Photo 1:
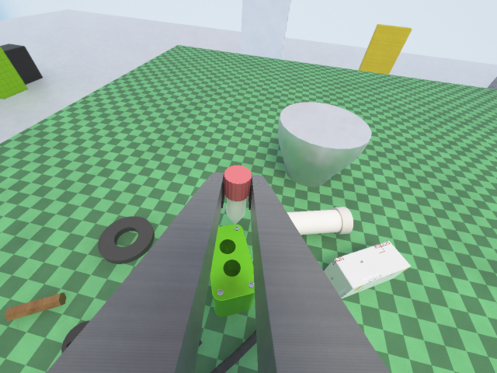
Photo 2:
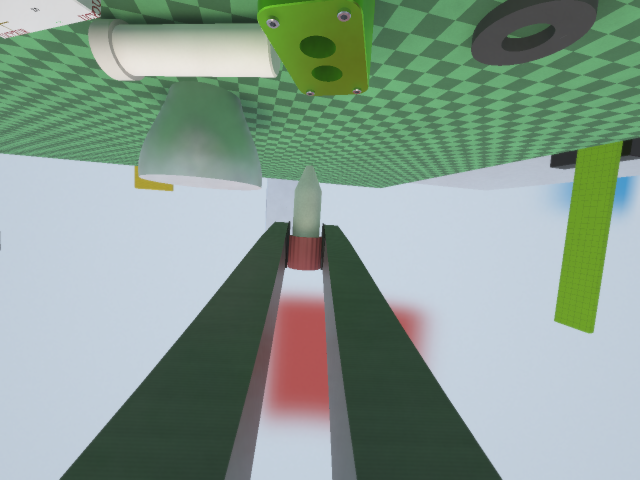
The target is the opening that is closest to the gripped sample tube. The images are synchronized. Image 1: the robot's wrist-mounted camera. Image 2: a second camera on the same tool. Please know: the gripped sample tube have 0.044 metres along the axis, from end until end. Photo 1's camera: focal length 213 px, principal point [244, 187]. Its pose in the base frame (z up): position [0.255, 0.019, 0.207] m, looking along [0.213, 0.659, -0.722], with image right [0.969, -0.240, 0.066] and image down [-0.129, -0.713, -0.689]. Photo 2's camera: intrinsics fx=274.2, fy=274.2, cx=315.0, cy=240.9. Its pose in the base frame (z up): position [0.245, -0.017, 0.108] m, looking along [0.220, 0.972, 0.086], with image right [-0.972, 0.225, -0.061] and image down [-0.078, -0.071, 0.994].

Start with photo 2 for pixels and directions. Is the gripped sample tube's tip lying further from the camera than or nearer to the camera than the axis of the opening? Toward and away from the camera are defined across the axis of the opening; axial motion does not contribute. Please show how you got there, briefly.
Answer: Photo 2: tip at [309, 166], opening at [327, 74]
Photo 1: tip at [235, 221], opening at [227, 246]
Let g be the gap along the axis, d the offset away from photo 2's camera, and s the offset to the right in photo 2
s ≈ -5.1 mm
In photo 2 it looks 34.2 mm out along the axis: 0.89 g + 0.45 d + 0.01 s = 34.2
In photo 1 it looks 16.1 mm out along the axis: 0.47 g + 0.88 d + 0.03 s = 16.1
Solving: g = 39.9 mm, d = -2.9 mm
Answer: nearer

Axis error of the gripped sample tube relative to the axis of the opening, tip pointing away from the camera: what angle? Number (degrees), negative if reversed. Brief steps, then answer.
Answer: If it were straight, the gripped sample tube would be seen about 80° from end-on
It's seen about 80° from end-on
Its back end leans 80 - 80 = 0°
Answer: 0
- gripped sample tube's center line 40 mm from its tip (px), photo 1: [237, 180]
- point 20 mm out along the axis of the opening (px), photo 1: [227, 233]
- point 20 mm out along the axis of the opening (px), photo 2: [324, 122]
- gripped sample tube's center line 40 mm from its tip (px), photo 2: [304, 257]
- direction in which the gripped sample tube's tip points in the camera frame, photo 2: [0.06, -0.99, -0.09]
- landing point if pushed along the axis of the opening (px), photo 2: [315, 69]
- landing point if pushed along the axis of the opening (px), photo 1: [233, 249]

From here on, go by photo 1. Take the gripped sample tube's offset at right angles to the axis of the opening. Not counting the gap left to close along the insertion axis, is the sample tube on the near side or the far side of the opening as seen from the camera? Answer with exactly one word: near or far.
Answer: near

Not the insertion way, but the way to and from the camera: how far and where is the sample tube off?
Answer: 2.8 mm too close to the camera
